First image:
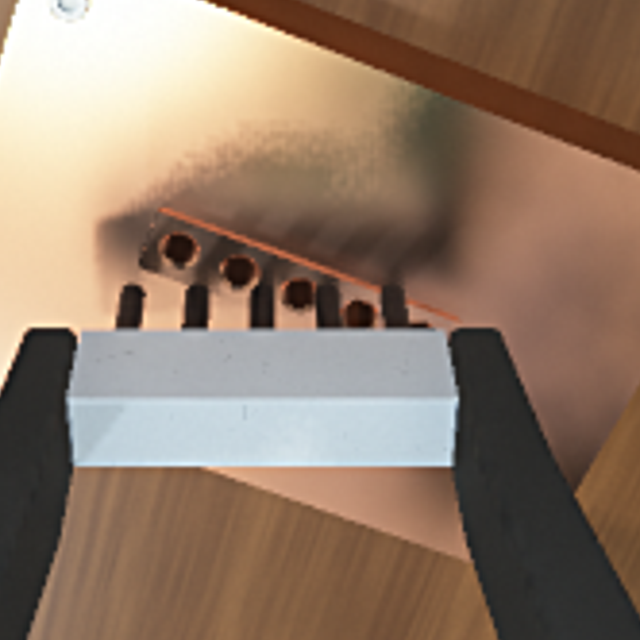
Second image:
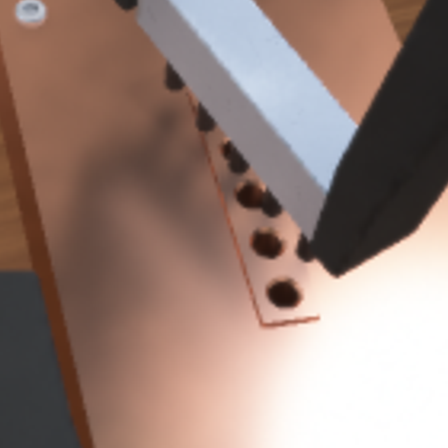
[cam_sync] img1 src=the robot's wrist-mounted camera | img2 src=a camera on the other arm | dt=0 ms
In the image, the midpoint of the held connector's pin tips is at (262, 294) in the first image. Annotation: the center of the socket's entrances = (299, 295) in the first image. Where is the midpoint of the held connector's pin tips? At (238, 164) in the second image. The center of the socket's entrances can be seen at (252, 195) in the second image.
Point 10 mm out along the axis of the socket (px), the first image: (296, 333)
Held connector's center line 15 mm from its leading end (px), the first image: (262, 366)
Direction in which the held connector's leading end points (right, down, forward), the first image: [0.00, -0.51, 0.86]
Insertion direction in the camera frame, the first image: [0.06, -0.41, 0.91]
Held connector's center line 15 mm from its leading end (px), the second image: (250, 110)
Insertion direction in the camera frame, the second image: [-0.01, 0.57, 0.82]
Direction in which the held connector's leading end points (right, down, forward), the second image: [0.05, 0.48, 0.87]
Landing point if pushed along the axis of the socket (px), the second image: (237, 169)
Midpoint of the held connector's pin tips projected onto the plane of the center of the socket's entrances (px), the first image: (263, 289)
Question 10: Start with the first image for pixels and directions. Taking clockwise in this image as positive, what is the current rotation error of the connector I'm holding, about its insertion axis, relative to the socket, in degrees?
-21°
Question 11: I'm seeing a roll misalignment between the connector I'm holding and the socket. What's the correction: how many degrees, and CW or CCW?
21° CW
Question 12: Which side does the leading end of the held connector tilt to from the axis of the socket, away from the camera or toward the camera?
Toward
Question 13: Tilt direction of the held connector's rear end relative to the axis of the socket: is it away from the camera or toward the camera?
Away
